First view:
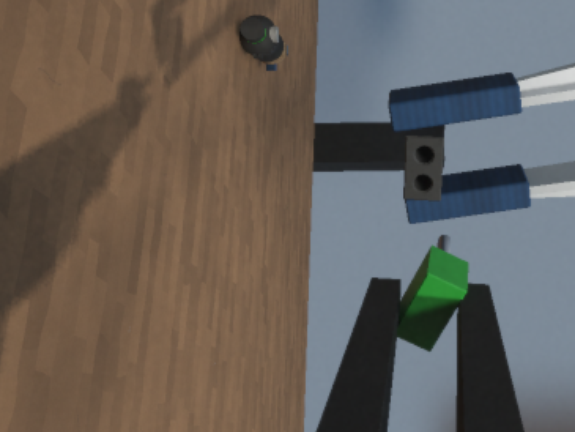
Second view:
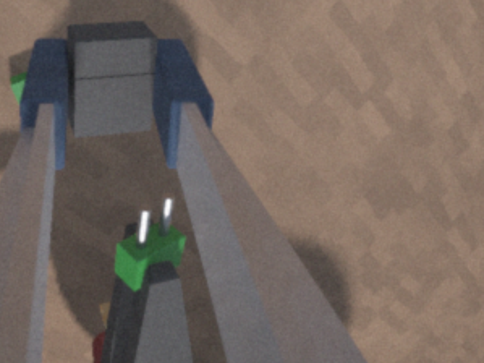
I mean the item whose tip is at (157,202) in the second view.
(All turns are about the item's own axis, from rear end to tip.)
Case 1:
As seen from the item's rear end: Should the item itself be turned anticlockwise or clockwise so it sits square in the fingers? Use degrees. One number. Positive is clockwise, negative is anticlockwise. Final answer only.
-23

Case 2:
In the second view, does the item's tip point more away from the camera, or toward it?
toward
